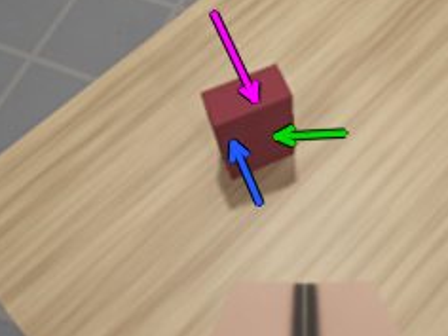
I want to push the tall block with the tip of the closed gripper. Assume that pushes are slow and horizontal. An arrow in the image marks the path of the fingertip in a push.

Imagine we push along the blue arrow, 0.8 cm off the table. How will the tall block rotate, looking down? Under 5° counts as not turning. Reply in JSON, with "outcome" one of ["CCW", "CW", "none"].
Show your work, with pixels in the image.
The push goes from (259, 203) to (233, 142).
In the image, it goes mostly up.
The center of mass is at (252, 126). Projected to the push's height, it's at (256, 146).
The push's line passes left of the center of mass.
Pushing up, left of the center of mass, turns it clockwise.
Answer: {"outcome": "CW"}
